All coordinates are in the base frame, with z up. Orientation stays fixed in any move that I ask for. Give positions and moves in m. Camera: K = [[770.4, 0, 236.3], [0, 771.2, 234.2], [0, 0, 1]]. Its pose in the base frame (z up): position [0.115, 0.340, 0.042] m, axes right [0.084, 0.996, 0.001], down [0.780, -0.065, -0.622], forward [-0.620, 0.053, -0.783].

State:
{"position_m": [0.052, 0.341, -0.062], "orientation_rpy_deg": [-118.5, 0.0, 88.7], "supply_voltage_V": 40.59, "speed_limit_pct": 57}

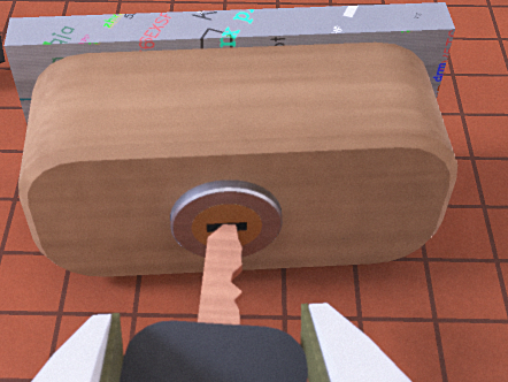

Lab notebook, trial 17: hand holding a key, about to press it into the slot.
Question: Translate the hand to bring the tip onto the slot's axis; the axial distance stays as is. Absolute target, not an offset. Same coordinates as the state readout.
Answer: [0.052, 0.341, -0.068]
